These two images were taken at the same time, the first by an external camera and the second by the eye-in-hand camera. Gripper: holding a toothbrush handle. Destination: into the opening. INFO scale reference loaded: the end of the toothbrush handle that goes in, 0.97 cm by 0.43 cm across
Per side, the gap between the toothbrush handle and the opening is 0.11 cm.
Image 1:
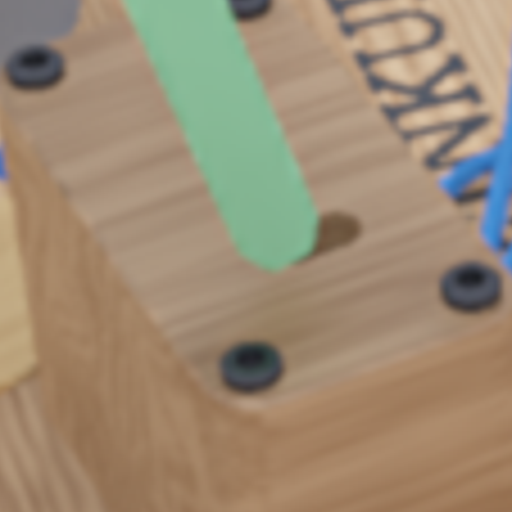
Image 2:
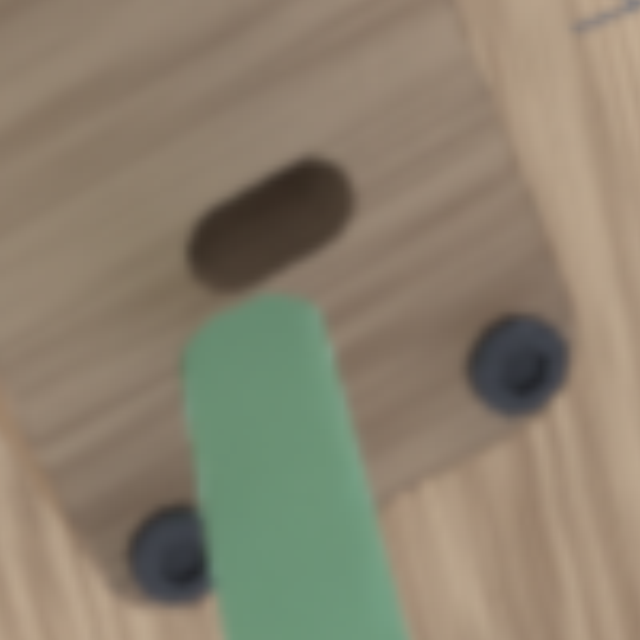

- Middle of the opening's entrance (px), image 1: (311, 238)
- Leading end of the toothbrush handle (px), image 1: (288, 256)
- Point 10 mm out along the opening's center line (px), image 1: (303, 168)
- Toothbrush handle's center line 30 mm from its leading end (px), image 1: (199, 57)
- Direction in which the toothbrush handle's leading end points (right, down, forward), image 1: [0.24, 0.70, 0.68]
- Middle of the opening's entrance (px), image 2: (270, 226)
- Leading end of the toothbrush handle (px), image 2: (246, 322)
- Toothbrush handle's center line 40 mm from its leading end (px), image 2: (306, 601)
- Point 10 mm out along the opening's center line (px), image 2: (321, 274)
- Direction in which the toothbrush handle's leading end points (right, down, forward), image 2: [0.00, -0.53, 0.85]
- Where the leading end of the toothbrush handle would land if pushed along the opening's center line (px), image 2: (235, 311)
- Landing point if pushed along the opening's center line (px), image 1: (290, 271)
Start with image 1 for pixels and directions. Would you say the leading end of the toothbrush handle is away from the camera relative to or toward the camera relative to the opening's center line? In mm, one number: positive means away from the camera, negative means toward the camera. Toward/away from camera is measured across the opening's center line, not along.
-5.3
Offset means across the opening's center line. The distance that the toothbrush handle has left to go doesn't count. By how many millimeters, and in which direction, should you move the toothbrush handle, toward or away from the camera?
5.3 mm away from the camera
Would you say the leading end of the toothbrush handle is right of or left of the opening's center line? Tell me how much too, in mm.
Left, 2.7 mm
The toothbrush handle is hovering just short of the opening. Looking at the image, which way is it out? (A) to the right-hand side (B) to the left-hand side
B
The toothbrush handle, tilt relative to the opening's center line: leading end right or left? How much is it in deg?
Right, 13°
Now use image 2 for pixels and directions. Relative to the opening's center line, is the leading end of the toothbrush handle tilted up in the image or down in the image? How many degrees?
Up, 3°
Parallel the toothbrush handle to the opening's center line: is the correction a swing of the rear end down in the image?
No
